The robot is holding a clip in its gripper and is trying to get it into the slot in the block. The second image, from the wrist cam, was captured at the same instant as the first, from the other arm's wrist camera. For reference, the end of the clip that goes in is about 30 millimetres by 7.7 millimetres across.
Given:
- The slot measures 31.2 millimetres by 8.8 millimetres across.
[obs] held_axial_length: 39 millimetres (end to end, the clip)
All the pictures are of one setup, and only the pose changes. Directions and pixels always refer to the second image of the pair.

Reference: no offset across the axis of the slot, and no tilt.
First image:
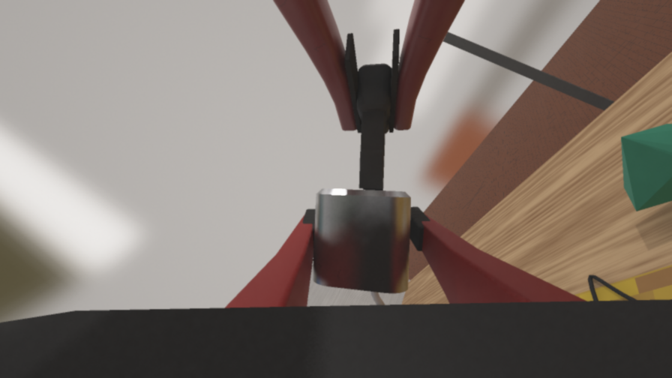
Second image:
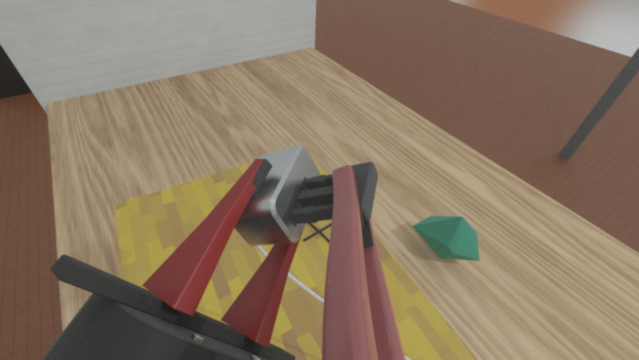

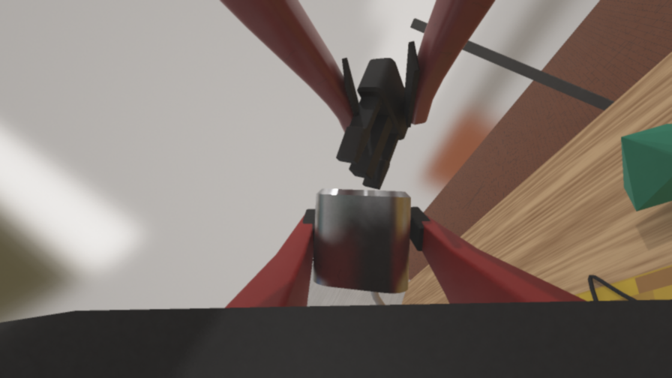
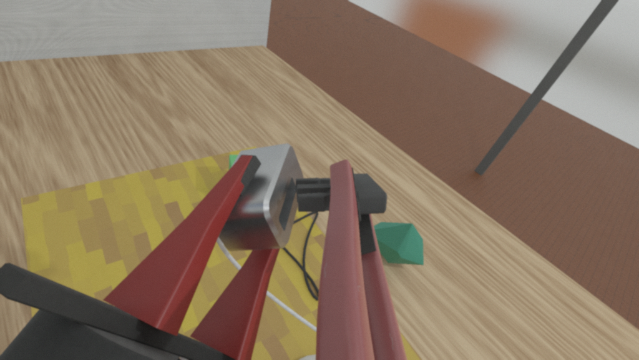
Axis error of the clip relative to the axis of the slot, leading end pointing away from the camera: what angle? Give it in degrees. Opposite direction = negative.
-22

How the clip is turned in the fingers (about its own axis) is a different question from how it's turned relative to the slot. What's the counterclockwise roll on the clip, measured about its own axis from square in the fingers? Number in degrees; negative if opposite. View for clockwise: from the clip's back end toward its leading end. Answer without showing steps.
-16

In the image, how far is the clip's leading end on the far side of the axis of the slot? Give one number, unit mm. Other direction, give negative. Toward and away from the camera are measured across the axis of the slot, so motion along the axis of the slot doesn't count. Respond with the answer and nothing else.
-3.3

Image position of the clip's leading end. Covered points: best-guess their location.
(296, 194)

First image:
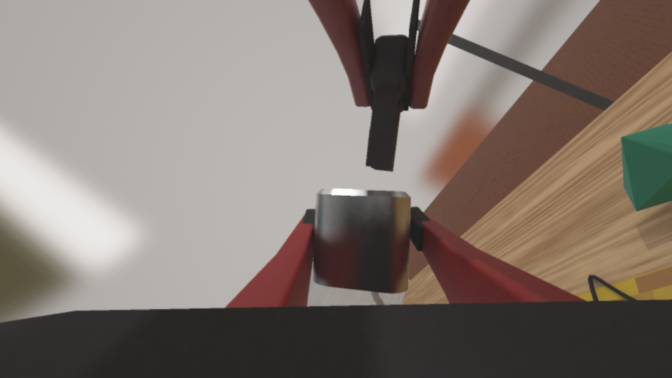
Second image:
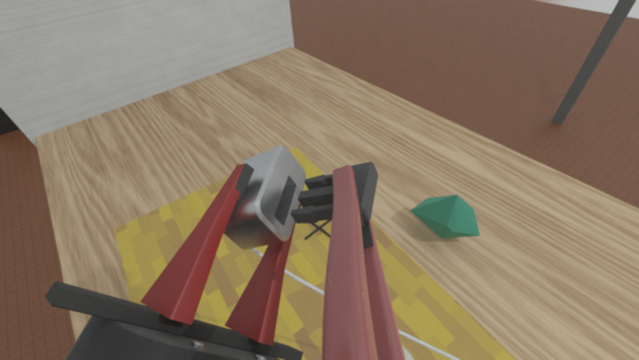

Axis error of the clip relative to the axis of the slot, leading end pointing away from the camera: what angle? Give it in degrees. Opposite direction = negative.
0

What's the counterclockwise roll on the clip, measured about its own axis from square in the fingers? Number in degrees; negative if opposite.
0

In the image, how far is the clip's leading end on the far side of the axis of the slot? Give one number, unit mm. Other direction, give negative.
1.0

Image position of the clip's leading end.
(301, 200)
